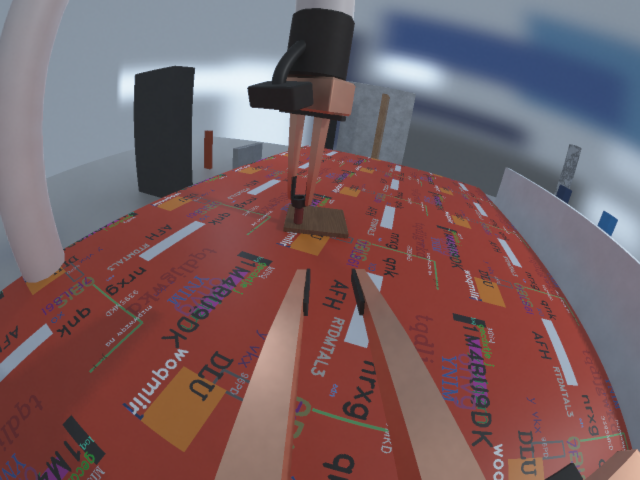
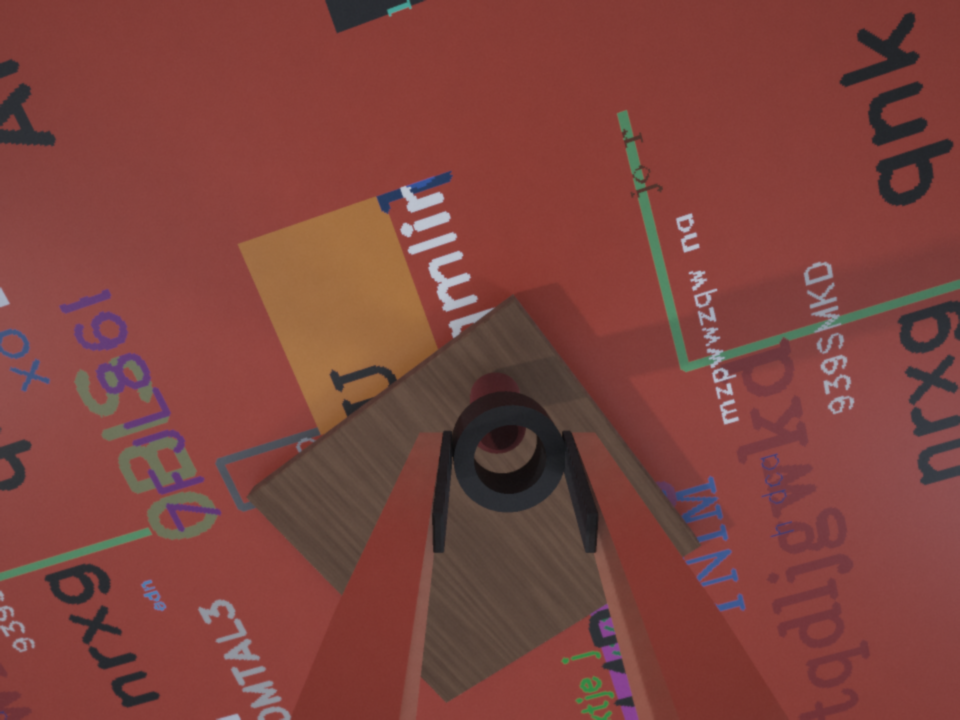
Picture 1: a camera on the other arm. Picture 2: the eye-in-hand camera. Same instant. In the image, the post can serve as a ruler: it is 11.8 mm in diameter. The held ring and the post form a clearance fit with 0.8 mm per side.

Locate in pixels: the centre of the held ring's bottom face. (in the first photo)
(299, 204)

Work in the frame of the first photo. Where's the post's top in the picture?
(299, 207)

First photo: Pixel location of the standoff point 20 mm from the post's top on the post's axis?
(301, 192)

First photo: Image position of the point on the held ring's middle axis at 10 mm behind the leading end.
(299, 197)

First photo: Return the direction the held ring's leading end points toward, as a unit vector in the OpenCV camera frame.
[-0.01, 0.86, 0.51]

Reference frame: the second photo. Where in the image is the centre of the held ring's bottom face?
(503, 441)

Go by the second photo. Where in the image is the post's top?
(497, 431)

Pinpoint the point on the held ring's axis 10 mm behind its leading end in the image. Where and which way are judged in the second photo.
(509, 458)

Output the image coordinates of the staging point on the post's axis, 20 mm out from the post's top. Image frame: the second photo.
(501, 476)

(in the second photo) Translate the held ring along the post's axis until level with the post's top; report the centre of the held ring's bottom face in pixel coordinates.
(502, 434)

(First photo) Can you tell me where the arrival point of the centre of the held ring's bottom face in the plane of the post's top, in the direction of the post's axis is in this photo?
(299, 207)

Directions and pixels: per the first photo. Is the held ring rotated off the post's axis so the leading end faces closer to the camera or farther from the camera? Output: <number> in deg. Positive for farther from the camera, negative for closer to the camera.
1

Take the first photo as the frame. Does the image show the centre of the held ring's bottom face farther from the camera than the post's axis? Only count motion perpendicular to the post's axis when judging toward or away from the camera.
yes

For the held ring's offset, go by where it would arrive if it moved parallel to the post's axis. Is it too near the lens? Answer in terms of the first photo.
No

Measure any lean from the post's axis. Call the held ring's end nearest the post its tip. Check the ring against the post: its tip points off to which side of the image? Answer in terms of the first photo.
Right

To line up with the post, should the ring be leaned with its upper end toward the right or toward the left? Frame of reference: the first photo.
Its upper end should be leaned toward the right.

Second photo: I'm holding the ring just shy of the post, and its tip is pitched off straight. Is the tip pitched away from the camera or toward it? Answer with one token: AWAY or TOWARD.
AWAY

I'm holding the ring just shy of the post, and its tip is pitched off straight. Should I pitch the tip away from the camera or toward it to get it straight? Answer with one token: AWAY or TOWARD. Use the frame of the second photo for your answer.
TOWARD

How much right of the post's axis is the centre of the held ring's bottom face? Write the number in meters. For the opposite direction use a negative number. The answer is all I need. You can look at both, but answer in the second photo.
0.001

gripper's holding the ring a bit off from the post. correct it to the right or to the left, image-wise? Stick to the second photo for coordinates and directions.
to the left
